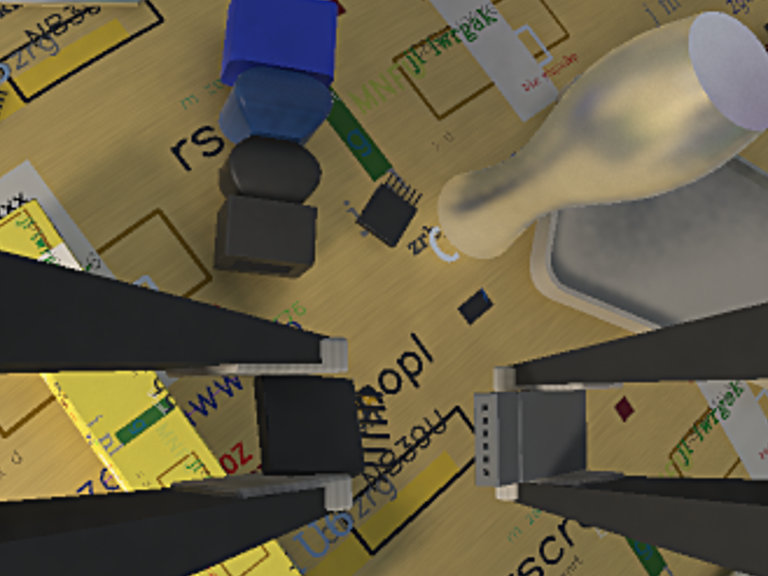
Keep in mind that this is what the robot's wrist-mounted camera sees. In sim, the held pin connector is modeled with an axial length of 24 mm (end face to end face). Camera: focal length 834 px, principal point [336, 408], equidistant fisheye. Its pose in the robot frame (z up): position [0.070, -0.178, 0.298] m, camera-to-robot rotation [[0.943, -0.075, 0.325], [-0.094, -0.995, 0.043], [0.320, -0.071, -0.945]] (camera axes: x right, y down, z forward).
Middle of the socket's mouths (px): [485, 439]
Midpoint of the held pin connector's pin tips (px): [387, 430]
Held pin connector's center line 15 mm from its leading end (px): [311, 425]
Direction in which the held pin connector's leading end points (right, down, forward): [0.85, 0.06, 0.52]
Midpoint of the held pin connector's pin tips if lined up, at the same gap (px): [397, 449]
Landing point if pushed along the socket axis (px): [476, 422]
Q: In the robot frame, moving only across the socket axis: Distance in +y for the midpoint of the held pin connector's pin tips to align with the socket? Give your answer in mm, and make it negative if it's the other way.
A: -3.5
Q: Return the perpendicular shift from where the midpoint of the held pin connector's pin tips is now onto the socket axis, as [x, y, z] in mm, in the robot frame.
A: [0.8, -3.5, 1.6]
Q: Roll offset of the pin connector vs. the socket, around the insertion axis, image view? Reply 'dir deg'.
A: ccw 18
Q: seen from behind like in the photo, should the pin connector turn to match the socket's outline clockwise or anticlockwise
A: clockwise
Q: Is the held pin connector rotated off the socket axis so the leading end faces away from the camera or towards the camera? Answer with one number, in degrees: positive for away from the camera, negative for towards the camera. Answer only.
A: -13
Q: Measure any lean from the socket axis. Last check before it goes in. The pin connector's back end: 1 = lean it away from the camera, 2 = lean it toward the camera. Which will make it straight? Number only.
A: 2
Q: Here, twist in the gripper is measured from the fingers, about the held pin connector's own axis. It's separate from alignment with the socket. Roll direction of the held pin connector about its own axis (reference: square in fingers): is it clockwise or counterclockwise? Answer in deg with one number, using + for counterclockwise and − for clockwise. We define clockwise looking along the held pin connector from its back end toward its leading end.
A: 19
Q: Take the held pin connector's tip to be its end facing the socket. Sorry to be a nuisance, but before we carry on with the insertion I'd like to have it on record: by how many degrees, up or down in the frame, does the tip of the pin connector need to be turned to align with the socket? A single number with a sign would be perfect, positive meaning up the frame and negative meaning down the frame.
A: +7°
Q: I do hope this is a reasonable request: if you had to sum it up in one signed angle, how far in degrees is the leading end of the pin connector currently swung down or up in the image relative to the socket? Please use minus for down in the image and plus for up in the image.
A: -7°
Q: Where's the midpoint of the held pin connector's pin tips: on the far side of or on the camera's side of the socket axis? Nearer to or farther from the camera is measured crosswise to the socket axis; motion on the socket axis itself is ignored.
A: Far side
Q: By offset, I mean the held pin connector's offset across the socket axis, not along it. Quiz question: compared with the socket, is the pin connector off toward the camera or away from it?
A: Away from it
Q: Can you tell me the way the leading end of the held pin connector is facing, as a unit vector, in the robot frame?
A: [0.97, -0.12, -0.22]
